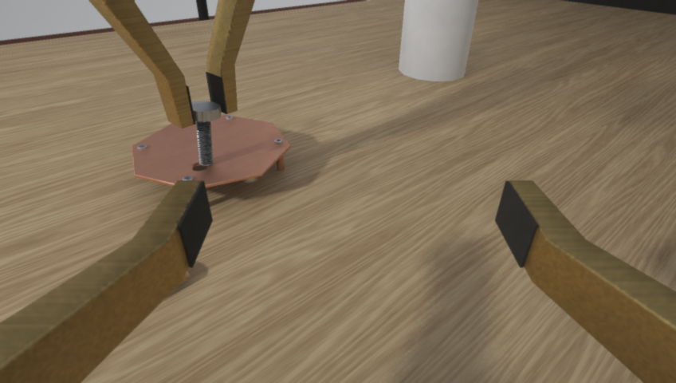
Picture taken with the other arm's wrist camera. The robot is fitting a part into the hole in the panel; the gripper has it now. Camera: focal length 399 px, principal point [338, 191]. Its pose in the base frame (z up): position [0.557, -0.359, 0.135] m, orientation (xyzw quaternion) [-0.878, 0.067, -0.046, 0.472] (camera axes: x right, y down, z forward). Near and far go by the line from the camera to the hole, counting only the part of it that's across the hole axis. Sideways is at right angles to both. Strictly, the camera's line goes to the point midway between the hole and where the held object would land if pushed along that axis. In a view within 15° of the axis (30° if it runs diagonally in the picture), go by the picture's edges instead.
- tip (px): [206, 163]
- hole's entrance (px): [199, 166]
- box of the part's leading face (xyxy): [199, 160, 213, 166]
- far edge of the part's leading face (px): [205, 160]
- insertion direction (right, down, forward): [-0.02, 0.83, 0.55]
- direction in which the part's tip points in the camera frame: [-0.10, 0.87, 0.48]

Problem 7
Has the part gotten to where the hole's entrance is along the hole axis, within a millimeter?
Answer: yes
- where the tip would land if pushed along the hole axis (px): [206, 163]

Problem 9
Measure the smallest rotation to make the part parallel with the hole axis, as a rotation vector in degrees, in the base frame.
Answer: [4, -5, 0]

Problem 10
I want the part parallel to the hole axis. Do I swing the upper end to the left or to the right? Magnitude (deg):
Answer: 6° left

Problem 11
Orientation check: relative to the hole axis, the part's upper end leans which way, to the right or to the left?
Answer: right

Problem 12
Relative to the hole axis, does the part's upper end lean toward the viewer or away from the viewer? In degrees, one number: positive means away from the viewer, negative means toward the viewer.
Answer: 3

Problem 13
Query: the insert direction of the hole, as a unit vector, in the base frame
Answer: [0.00, 0.00, -1.00]
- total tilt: 6°
